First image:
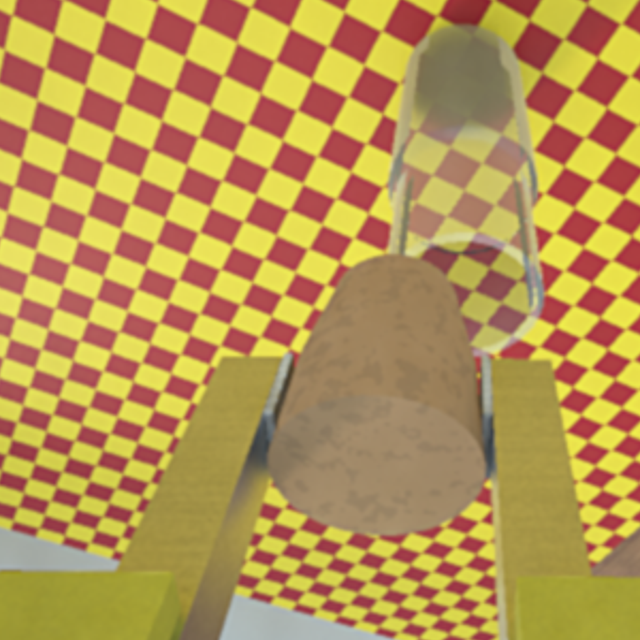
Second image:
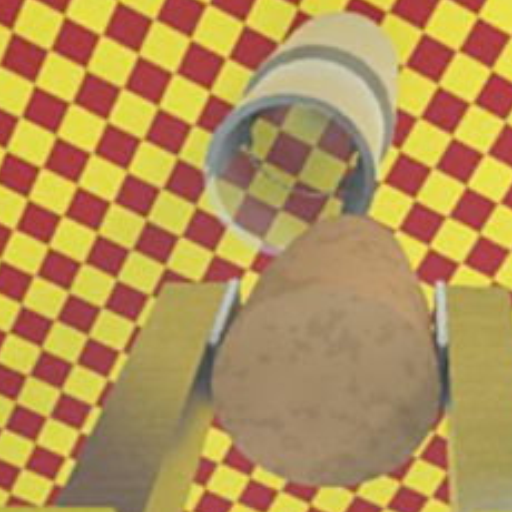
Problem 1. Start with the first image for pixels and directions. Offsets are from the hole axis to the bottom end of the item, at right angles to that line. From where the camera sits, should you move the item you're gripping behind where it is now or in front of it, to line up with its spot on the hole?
Behind

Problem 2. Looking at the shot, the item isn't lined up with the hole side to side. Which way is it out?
Left

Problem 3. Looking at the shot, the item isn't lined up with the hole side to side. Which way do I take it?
Right

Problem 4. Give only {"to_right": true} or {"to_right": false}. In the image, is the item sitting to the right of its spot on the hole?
{"to_right": false}
